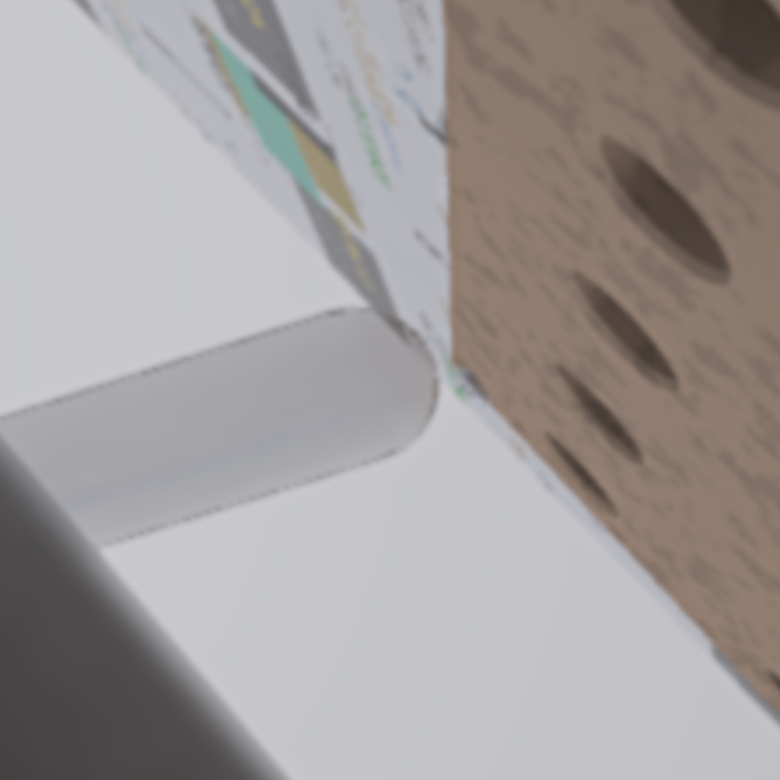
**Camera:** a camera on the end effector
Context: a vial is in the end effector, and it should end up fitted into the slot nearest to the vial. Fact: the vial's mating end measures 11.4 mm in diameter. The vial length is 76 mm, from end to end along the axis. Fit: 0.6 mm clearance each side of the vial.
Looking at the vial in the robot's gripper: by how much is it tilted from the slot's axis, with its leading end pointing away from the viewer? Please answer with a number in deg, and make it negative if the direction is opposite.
8
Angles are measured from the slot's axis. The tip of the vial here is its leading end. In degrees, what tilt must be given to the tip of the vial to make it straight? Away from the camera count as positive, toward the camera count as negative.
-8°
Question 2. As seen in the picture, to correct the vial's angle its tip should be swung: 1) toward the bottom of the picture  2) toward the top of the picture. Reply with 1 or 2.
2
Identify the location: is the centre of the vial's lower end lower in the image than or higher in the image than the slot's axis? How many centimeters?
higher, 0.1 cm
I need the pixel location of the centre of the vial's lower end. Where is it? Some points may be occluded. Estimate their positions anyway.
(430, 361)
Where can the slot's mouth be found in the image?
(655, 208)
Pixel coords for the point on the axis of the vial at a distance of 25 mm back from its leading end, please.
(94, 468)
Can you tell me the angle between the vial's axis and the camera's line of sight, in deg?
75 degrees
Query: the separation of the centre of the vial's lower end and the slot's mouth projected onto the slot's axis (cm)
1.8 cm
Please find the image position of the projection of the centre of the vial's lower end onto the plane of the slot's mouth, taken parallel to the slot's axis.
(644, 196)
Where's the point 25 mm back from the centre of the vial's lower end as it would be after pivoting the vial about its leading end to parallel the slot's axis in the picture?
(152, 575)
